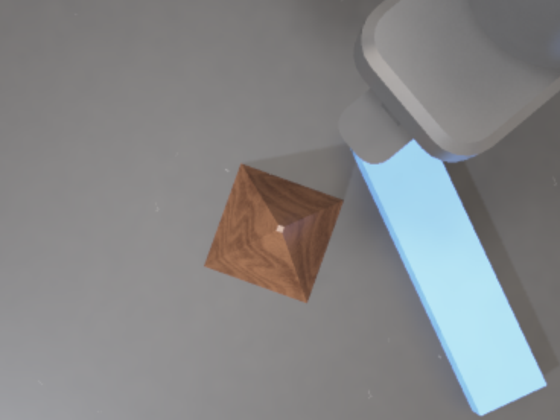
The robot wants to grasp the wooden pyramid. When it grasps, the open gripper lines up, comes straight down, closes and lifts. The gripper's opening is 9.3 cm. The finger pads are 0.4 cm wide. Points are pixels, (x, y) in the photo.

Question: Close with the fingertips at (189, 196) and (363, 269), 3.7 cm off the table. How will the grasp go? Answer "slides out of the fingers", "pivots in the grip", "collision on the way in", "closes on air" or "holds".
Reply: holds
